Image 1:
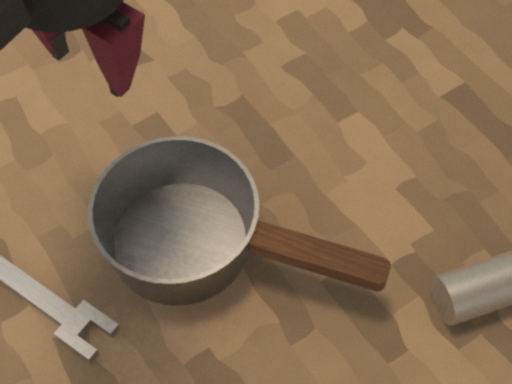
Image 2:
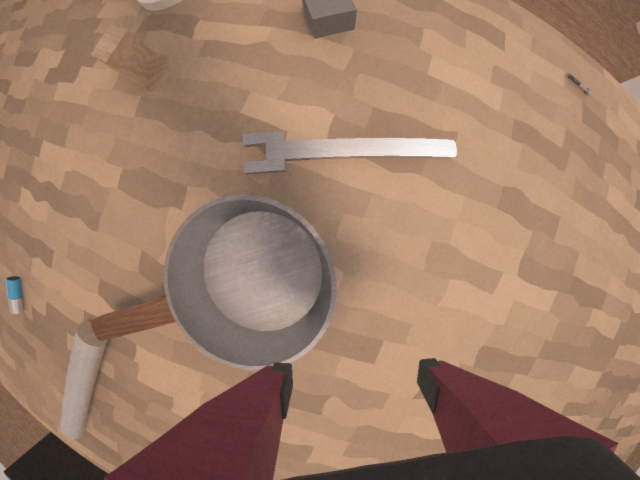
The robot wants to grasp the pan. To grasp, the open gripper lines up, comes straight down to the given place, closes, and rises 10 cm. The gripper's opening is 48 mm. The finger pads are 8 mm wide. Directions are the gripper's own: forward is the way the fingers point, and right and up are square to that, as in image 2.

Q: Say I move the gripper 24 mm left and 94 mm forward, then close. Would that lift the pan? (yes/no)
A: no

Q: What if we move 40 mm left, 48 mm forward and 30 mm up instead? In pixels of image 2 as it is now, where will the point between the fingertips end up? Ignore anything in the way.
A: (270, 272)

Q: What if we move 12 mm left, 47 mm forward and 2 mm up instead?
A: (326, 326)

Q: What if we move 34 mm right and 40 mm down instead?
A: (427, 441)
